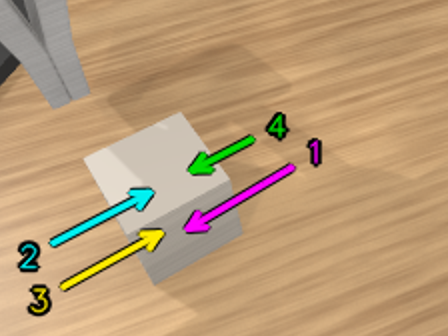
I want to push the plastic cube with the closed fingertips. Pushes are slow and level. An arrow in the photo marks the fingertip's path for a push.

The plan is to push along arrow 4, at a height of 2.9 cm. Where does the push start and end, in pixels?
From [251, 139] to [192, 169]

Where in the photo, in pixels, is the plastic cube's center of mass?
[167, 198]

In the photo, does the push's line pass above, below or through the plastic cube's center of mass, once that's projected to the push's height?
Through it

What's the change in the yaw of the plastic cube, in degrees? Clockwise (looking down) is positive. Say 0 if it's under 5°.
0
